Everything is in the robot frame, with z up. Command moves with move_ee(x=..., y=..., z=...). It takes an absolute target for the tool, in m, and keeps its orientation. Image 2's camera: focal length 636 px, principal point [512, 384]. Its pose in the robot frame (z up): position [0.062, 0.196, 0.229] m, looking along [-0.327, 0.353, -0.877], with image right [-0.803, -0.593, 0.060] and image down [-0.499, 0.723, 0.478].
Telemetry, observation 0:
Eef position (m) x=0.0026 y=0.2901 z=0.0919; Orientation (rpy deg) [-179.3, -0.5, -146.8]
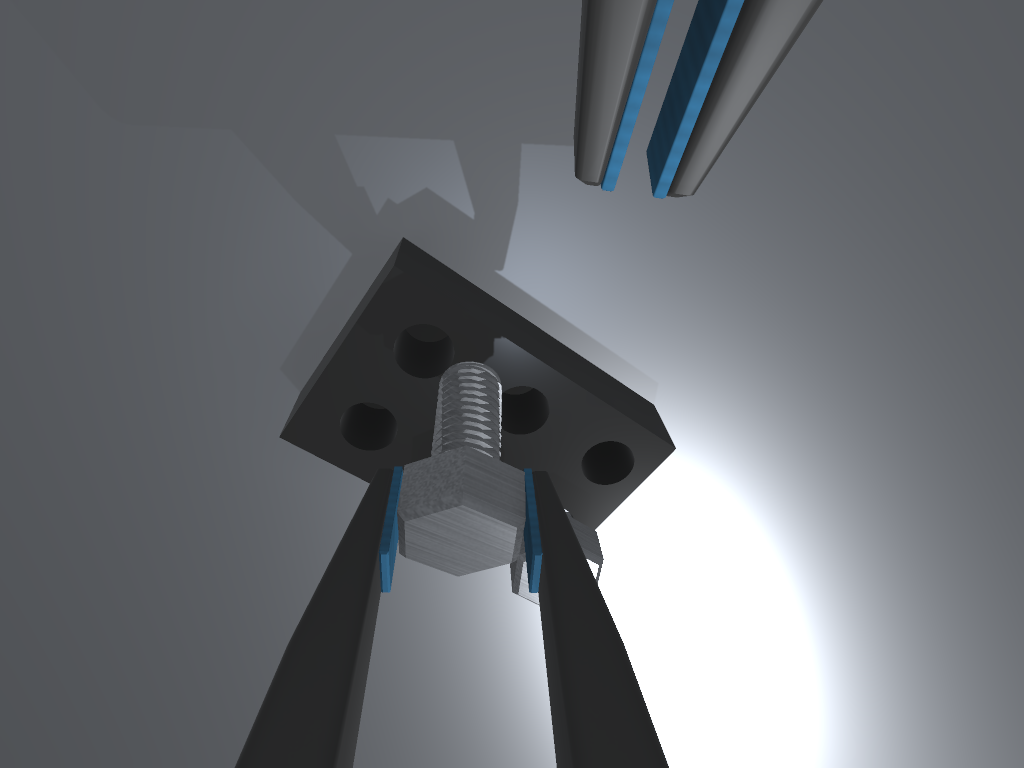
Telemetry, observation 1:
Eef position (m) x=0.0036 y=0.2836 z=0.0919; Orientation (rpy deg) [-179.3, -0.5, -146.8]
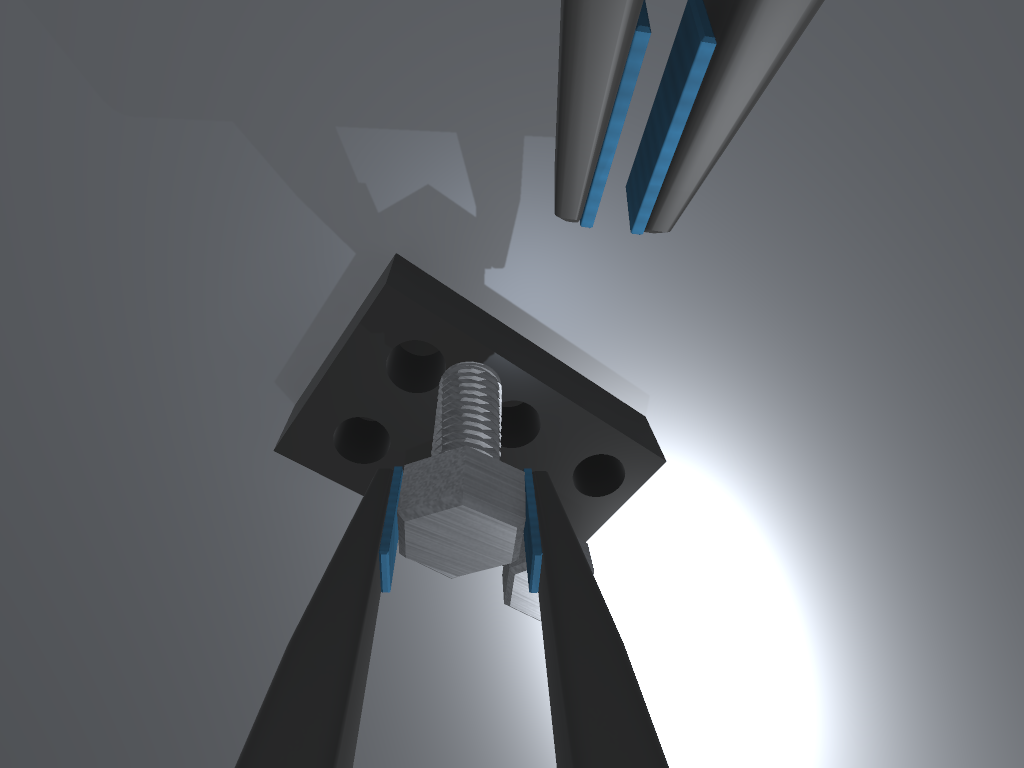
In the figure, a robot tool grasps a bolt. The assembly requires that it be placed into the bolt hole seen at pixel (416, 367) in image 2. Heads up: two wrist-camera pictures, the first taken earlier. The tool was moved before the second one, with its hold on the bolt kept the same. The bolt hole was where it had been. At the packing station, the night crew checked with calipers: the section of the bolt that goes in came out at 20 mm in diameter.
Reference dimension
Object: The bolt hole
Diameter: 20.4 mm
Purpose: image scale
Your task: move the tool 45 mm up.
move_ee(x=0.0036, y=0.2836, z=0.1369)
